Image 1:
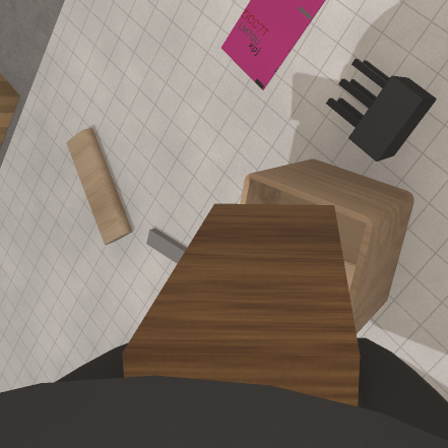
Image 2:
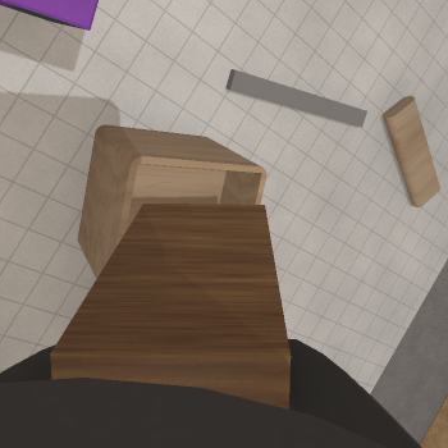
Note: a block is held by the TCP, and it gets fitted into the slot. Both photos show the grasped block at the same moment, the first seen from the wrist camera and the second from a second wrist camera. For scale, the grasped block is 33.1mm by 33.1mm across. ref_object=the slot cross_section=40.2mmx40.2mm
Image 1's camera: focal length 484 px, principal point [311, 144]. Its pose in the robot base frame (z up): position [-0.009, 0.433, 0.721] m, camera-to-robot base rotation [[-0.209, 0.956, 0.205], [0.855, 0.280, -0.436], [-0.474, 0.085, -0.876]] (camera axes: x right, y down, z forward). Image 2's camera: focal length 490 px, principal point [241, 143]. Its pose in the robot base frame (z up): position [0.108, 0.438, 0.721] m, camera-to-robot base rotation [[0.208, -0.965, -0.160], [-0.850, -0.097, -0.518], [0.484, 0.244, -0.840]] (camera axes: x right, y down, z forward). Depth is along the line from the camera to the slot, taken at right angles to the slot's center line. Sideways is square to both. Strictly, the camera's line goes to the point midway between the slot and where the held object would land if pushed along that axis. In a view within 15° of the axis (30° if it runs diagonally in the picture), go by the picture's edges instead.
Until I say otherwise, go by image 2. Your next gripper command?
Tilt the block's tail end 19° right and 22° away from the camera, pivoting on its leading end. Twist it 11° clockwise, as seen from its tail end. Shift the block 2.8 mm right. Then push it straight in.
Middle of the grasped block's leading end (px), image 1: [274, 260]
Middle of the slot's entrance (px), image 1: [291, 261]
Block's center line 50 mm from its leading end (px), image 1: [255, 377]
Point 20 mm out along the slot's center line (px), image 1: [252, 283]
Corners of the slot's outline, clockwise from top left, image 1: [250, 178], [366, 223], [334, 349], [228, 293]
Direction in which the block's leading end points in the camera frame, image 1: [-0.01, -0.19, 0.98]
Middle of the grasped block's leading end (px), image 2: [204, 260]
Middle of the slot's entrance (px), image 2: [191, 233]
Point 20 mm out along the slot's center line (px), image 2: [221, 263]
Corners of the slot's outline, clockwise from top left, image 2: [138, 163], [262, 173], [235, 291], [113, 300]
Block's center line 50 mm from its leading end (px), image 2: [185, 378]
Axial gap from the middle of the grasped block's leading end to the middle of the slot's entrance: 10.6 mm
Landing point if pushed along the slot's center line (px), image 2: [189, 245]
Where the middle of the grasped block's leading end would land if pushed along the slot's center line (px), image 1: [293, 250]
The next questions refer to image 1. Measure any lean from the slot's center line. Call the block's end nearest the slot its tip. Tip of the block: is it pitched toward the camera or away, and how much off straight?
Away, 22°
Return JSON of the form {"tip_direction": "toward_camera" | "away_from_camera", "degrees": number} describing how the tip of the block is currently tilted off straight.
{"tip_direction": "away_from_camera", "degrees": 22}
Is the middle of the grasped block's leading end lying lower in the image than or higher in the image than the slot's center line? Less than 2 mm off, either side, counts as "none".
Higher
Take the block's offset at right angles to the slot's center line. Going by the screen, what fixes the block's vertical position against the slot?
Bring it lower
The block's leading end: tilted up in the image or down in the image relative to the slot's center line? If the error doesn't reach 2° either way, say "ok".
Up
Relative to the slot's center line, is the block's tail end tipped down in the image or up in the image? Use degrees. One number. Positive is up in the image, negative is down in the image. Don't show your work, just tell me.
-20
